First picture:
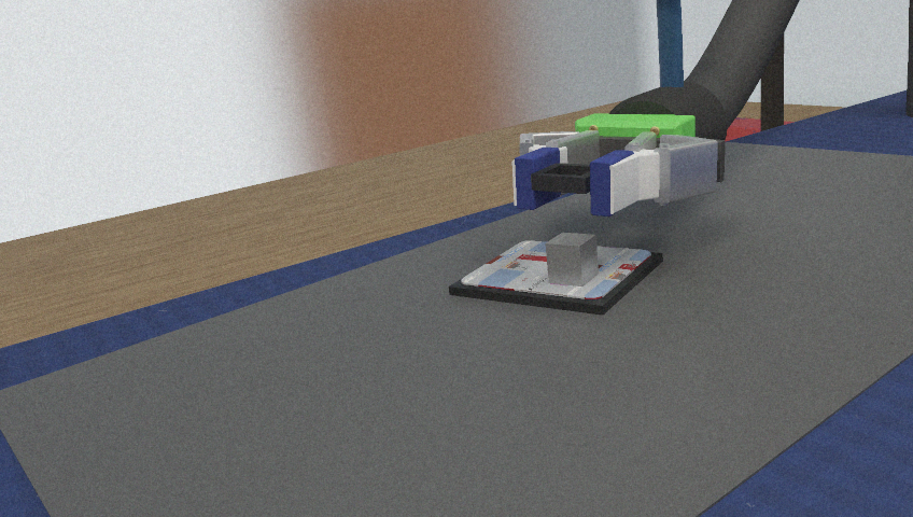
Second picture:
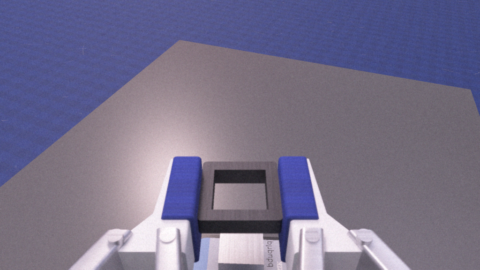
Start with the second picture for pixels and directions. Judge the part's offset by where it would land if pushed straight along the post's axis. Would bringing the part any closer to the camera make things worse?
Yes

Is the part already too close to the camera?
Yes

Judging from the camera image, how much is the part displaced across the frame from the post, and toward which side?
1.5 mm toward the left

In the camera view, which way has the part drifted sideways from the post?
To the left

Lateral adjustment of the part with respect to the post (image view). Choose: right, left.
Right

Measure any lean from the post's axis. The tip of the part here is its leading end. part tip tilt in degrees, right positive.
1.9

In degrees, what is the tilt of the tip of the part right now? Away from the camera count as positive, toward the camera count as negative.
+2.1°

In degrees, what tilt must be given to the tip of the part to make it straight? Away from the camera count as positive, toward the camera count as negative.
-2.1°

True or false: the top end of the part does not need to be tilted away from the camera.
False
